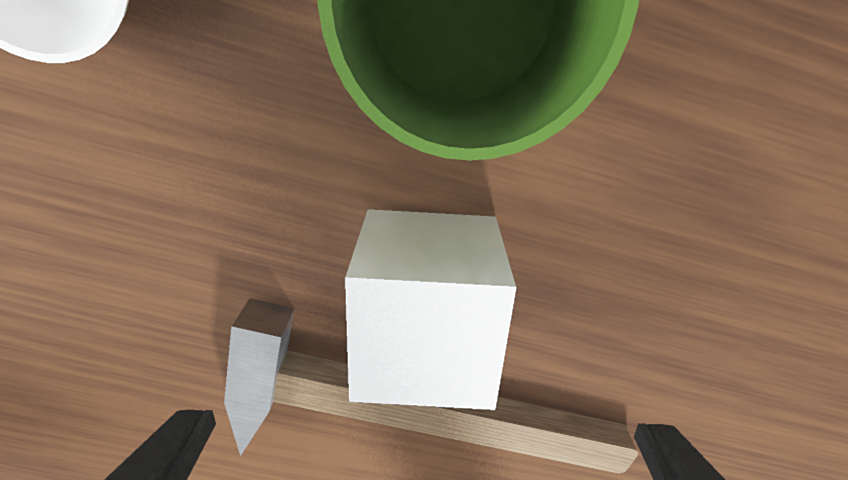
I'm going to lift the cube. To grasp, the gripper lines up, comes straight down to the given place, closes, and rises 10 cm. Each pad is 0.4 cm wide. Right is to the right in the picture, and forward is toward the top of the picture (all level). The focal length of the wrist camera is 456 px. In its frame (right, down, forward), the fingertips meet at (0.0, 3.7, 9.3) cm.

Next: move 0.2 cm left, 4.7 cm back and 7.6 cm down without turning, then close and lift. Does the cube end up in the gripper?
No

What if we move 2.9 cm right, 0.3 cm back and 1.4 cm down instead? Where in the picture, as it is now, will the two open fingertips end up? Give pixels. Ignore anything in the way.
(366, 379) and (734, 390)
